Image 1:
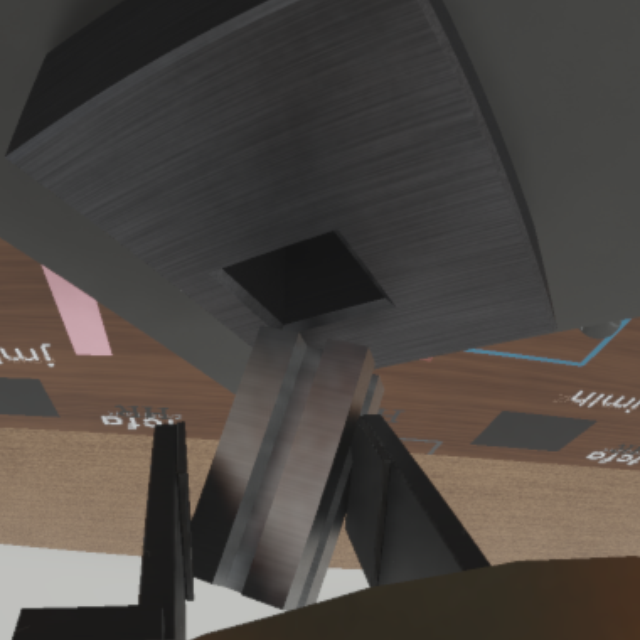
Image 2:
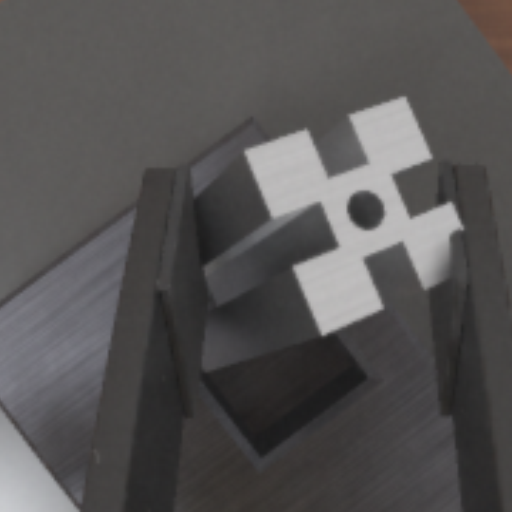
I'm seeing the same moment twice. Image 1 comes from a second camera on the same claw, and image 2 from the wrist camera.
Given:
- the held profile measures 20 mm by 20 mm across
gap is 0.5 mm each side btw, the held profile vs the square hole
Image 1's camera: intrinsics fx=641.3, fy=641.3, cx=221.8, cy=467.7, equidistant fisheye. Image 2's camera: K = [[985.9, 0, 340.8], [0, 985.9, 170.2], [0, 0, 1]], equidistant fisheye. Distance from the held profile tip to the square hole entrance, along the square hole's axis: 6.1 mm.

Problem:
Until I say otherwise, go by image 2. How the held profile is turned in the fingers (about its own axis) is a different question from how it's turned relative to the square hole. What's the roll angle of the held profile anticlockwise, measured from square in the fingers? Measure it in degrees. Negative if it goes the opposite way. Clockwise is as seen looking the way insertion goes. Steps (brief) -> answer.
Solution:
Across its tip, its midline runs from [212, 219] to [265, 346]
Square in the fingers, that would run from [239, 215] to [238, 351]
So it's rolled about 24° anticlockwise
Final answer: +24

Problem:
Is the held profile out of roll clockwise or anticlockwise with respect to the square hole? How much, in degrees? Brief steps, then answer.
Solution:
Across its tip, its midline runs from [212, 219] to [265, 346]
Matched to the square hole, that would run from [197, 227] to [279, 337]
So it's rolled about 15° clockwise
Final answer: clockwise, 15 degrees

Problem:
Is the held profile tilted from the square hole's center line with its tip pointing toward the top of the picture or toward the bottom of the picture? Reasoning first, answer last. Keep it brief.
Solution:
Tip at [238, 282]
30 mm back along its center line: [313, 240]
If it were straight, that would be at [246, 289]
The difference has a component of 49.8 px toward the top of the picture
At about 8.63 px/mm, that's 49.8 / 8.63 = 5.8 mm
Its back end leans asin(5.8 / 30) = 11° that way, so its tip points toward the bottom of the picture
Final answer: down

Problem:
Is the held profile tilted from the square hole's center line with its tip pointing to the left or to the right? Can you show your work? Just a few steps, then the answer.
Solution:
Tip at [238, 282]
30 mm back along its center line: [313, 240]
If it were straight, that would be at [246, 289]
The difference has a component of 68.3 px to the right
At about 8.62 px/mm, that's 68.3 / 8.62 = 7.9 mm
Its back end leans asin(7.9 / 30) = 15° that way, so its tip points to the left
Final answer: left

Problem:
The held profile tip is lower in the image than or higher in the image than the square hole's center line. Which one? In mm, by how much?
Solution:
higher, 12.9 mm

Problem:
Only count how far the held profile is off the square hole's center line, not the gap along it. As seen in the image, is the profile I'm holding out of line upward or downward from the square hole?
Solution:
upward

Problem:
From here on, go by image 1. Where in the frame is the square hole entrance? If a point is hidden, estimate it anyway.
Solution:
[305, 289]

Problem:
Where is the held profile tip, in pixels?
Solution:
[325, 358]

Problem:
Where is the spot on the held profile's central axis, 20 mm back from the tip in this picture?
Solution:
[292, 459]

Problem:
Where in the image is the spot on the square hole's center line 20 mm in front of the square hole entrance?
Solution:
[305, 394]

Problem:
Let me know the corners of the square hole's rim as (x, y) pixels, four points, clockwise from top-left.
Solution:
[220, 275], [333, 237], [385, 304], [283, 331]

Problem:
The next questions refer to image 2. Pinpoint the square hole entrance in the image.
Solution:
[275, 366]

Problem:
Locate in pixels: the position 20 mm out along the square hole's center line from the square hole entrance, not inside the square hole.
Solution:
[285, 383]

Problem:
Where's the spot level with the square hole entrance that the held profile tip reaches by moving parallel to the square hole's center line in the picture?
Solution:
[237, 281]

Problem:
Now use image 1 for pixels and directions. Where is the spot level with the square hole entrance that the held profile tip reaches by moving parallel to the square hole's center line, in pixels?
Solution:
[325, 330]
